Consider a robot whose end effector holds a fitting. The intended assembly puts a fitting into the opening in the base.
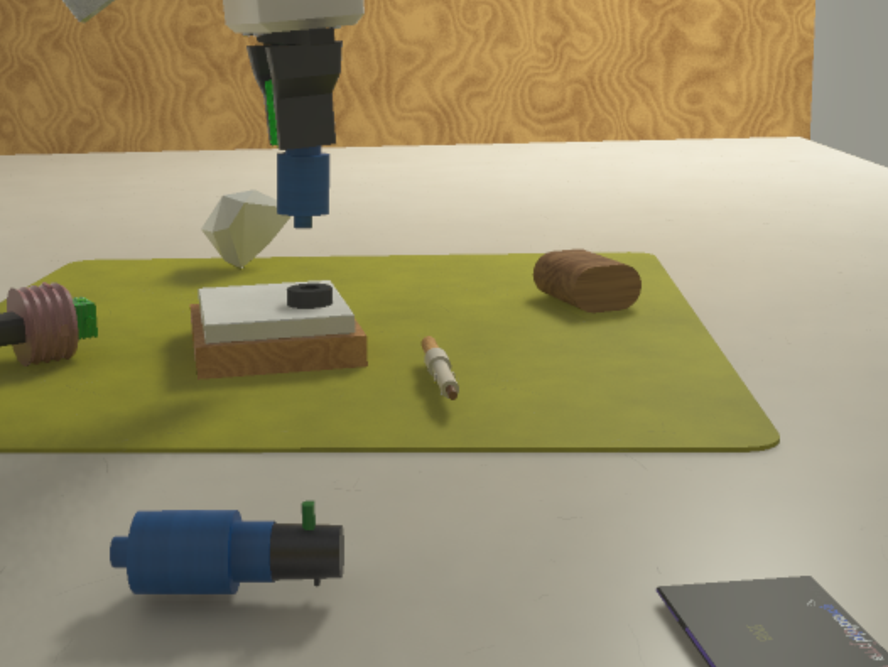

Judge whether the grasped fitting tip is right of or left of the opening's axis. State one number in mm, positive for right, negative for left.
-1.7
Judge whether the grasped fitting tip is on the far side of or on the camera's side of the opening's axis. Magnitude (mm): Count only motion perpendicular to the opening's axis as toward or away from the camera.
Can't tell exactly from this view: probably between 9.0 mm to the camera's side and 7.0 mm to the far side. A closer look or another angle would help.
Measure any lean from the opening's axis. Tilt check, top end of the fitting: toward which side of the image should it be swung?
Left
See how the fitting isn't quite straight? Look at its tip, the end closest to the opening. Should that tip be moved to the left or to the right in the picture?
Right
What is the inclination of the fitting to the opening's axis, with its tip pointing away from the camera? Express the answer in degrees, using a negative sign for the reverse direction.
-0.6
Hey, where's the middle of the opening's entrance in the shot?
(309, 287)
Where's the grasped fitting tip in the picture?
(302, 227)
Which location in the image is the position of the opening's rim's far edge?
(309, 285)
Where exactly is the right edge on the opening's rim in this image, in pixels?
(319, 287)
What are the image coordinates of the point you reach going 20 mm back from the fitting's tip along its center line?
(303, 181)
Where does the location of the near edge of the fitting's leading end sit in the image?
(302, 229)
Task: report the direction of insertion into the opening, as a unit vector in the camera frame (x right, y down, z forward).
[0.03, 0.98, 0.21]
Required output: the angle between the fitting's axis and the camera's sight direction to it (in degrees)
81.7°
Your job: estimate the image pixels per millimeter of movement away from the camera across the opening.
0.5
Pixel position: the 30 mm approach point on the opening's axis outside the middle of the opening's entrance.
(306, 220)
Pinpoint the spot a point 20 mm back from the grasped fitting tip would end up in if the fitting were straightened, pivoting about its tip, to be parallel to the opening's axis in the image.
(300, 181)
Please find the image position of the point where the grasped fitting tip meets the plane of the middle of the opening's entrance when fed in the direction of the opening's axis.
(305, 289)
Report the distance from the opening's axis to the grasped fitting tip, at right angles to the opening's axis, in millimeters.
3.9 mm
